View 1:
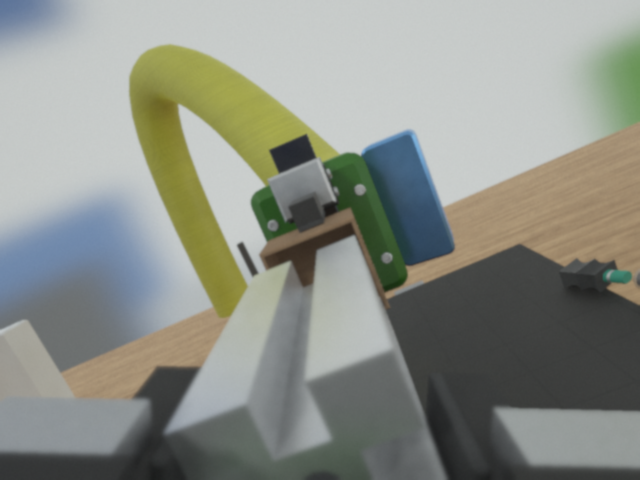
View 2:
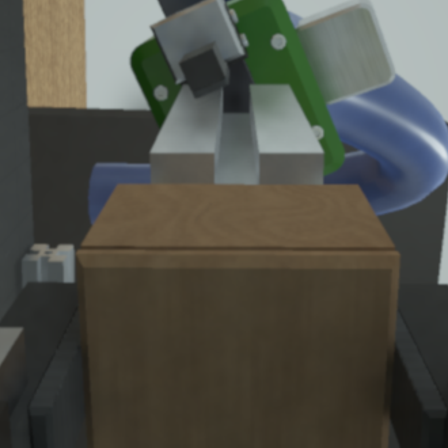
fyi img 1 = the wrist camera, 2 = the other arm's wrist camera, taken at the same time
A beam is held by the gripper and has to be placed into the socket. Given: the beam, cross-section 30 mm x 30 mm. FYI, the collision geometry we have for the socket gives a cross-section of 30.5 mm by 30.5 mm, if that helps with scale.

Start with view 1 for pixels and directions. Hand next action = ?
It's lined up and straight, so slide it straight in.

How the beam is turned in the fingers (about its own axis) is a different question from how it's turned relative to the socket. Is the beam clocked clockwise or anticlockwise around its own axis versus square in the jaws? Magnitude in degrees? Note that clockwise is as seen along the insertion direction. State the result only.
24° anticlockwise
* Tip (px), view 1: (324, 303)
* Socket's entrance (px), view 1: (325, 282)
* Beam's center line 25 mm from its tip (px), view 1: (324, 340)
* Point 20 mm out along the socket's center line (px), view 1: (324, 302)
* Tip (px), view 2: (236, 234)
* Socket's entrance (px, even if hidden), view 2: (237, 292)
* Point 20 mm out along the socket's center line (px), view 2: (237, 237)
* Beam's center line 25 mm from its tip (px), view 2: (236, 188)
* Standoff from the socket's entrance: 21.1 mm
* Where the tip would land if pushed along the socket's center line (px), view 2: (236, 292)
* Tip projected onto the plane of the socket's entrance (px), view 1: (325, 282)
